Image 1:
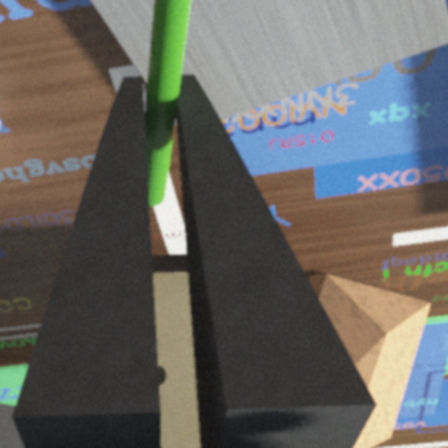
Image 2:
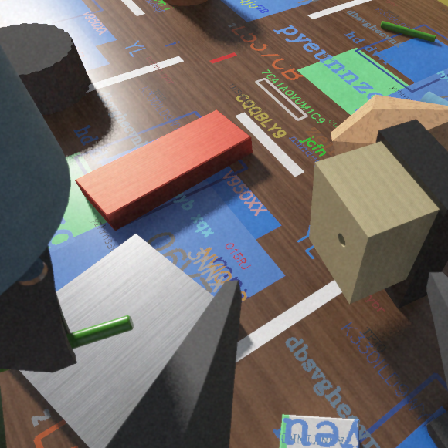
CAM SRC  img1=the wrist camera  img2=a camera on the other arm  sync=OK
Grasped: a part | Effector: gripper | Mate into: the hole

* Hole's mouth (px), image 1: [156, 375]
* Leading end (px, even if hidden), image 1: [151, 196]
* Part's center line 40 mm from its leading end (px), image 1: [170, 13]
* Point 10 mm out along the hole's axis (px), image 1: [155, 357]
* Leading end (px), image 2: [131, 322]
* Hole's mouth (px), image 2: [341, 240]
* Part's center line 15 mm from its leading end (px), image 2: [78, 338]
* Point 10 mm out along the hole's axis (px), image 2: [316, 249]
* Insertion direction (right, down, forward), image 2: [0.89, -0.35, 0.30]
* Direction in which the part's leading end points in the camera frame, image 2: [0.92, -0.29, 0.26]
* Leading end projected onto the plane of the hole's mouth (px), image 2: [341, 240]
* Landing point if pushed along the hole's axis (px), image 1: [155, 375]

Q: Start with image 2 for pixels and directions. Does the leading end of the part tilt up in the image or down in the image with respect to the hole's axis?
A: Down

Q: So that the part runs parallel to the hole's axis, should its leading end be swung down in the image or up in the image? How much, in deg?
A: Up, 4 deg

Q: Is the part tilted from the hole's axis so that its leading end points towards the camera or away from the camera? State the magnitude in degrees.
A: Towards, 3 deg

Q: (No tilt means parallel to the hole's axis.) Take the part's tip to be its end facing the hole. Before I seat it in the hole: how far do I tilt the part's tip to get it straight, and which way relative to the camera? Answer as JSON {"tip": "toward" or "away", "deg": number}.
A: {"tip": "away", "deg": 3}
